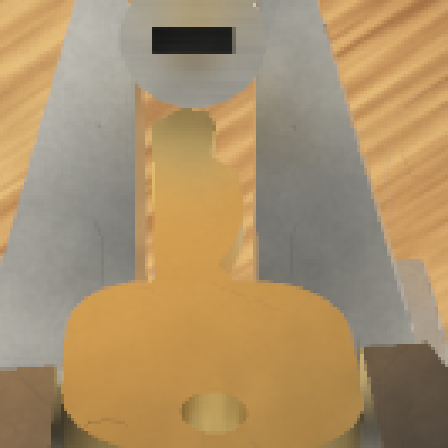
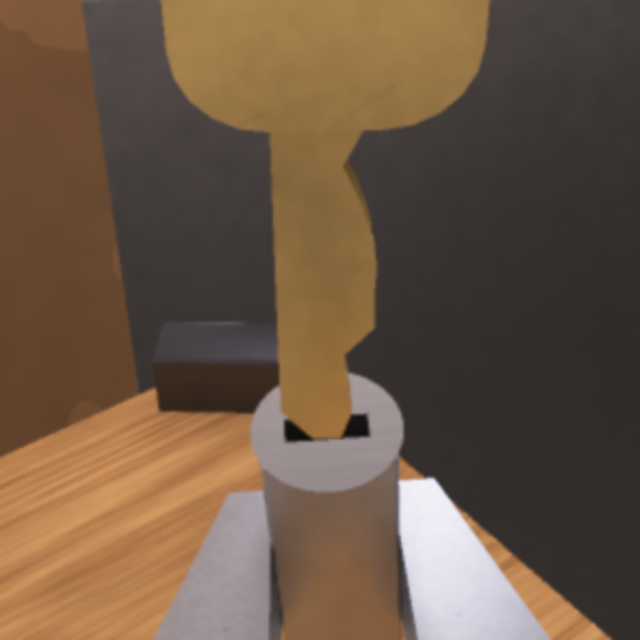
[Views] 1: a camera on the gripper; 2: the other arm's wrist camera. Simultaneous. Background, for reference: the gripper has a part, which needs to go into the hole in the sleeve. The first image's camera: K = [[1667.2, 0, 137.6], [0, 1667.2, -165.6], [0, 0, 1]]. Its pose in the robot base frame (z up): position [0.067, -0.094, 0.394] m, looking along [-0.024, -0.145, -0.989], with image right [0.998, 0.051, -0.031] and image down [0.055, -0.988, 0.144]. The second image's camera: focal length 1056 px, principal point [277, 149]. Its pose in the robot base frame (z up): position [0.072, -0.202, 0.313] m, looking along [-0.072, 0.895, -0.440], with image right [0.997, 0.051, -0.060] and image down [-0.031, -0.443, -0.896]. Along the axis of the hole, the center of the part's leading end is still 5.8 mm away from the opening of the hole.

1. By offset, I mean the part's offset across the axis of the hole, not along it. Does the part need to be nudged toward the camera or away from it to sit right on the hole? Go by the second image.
Away from it

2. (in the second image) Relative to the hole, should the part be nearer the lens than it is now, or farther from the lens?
Farther
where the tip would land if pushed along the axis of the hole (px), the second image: [330, 475]
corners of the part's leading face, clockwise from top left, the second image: [312, 415], [339, 415], [340, 438], [313, 438]
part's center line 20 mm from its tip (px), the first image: [200, 240]
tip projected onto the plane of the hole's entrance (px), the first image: [193, 91]
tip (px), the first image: [191, 120]
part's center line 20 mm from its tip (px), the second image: [325, 221]
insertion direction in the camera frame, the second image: [0.08, 0.82, 0.57]
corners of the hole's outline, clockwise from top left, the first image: [151, 27], [233, 27], [233, 54], [152, 54]
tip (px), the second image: [326, 426]
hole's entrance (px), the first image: [192, 40]
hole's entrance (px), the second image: [326, 428]
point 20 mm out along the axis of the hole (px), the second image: [312, 245]

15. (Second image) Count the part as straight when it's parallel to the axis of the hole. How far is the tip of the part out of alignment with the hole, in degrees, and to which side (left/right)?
3 degrees, left

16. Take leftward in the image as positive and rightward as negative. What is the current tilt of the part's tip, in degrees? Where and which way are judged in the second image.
3°
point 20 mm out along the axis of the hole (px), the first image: [187, 147]

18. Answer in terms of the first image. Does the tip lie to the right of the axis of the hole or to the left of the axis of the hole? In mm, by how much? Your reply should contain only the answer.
0.2 mm right
